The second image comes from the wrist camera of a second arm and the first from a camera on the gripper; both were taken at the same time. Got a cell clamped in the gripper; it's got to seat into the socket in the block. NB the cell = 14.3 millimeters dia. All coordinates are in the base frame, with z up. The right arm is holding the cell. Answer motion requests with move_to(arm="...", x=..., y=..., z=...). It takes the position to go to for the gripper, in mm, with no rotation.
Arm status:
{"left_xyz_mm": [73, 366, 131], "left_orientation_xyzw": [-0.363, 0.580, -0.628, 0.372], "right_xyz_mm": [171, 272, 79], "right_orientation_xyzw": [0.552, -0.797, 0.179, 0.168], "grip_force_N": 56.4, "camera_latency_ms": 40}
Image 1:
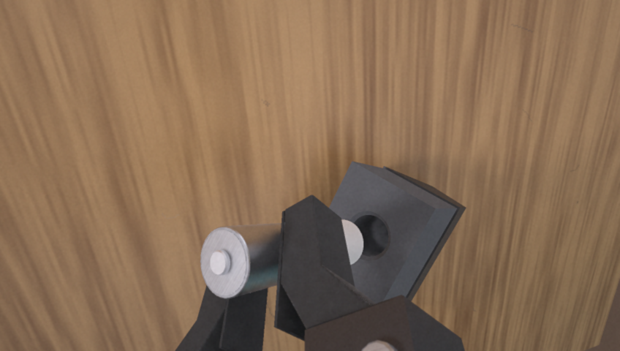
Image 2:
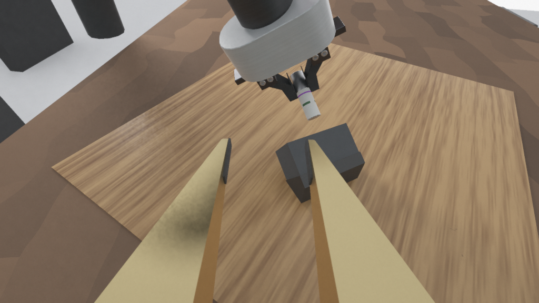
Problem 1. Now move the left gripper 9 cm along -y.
move_to(arm="left", x=73, y=276, z=131)
